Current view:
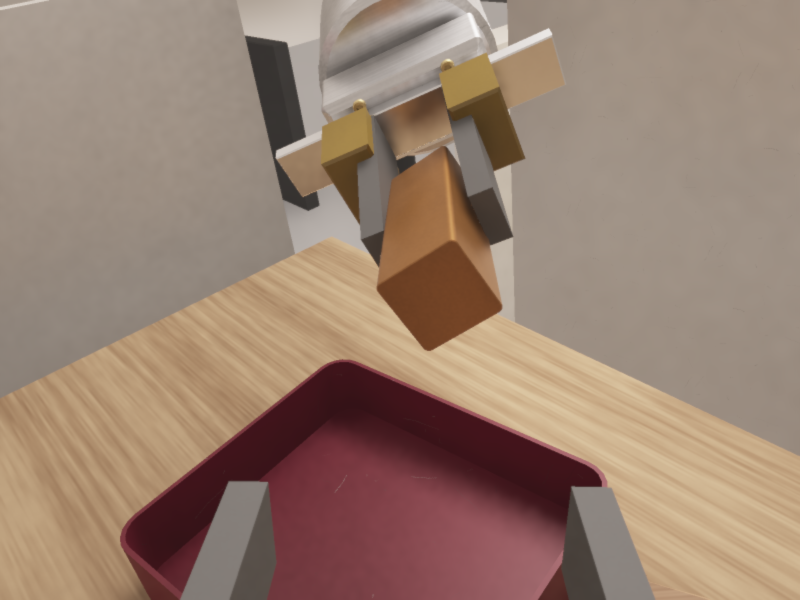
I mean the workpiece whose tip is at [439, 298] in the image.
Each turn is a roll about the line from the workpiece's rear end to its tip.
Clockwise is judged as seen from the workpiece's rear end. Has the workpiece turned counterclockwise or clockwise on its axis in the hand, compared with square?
clockwise

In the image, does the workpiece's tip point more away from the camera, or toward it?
toward
